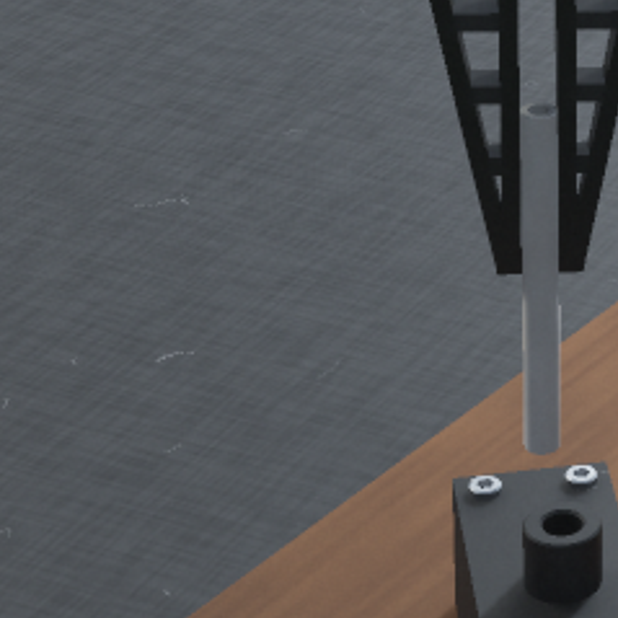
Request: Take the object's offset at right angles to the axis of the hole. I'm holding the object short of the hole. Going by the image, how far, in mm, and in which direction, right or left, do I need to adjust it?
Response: 3 mm, right
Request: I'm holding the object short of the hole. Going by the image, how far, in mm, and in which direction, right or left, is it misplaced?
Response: 3 mm, left
